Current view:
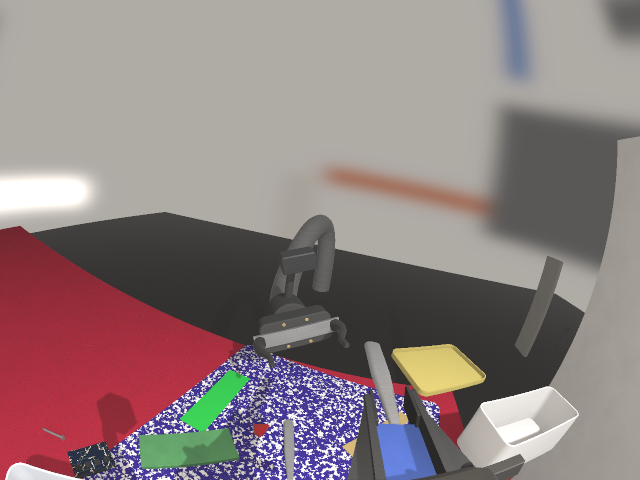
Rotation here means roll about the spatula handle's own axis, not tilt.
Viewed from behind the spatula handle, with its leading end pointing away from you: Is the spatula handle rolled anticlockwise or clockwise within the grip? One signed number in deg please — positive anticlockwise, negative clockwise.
-13
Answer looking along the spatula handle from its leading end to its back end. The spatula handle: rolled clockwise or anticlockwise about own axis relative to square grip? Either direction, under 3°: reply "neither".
Anticlockwise
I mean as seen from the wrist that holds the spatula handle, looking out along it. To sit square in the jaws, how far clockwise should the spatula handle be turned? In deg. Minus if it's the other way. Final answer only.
-13
